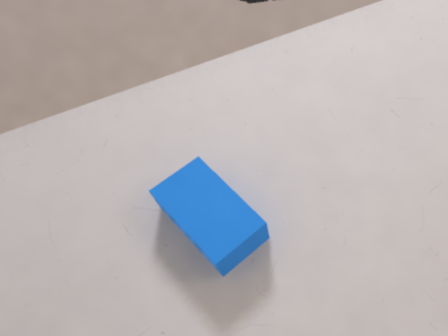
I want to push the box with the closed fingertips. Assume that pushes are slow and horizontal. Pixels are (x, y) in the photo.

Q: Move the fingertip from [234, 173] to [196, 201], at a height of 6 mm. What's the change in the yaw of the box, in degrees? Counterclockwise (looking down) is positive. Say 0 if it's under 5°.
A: 34
